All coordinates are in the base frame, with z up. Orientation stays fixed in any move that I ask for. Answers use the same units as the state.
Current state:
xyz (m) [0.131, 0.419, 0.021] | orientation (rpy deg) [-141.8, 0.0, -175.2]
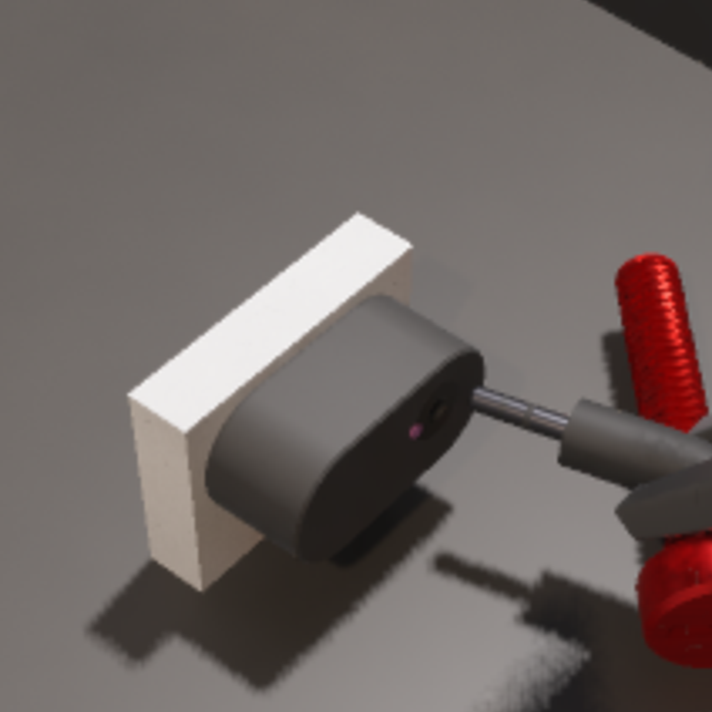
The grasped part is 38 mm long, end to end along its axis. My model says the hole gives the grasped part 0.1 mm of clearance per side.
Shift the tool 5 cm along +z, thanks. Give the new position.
[0.131, 0.419, 0.071]

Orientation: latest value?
[-141.8, 0.0, -175.2]
